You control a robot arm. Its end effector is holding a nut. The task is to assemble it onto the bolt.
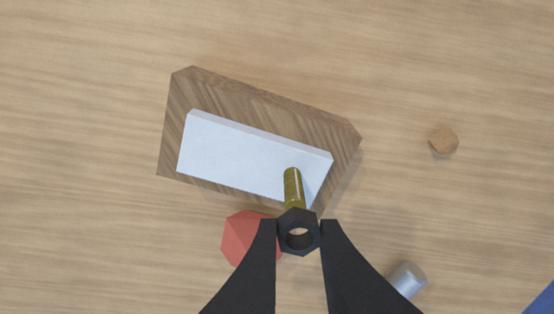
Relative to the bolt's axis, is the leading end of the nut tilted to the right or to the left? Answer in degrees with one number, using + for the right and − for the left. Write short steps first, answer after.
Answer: Leading end at x=297, y=224
10 mm back along its center line: x=299, y=242
If it were straight, that would be at x=299, y=242
The difference has a component of 0.4 px to the right
At about 2.73 px/mm, that's 0.4 / 2.73 = 0.1 mm
Its tail end leans asin(0.1 / 10) = 1° that way, so its leading end points to the left
=> -1
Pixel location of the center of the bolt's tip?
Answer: x=295, y=208
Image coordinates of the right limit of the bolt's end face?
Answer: x=306, y=207
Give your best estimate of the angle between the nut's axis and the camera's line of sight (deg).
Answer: 41
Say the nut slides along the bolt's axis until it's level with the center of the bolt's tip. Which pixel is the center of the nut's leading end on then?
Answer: x=295, y=207
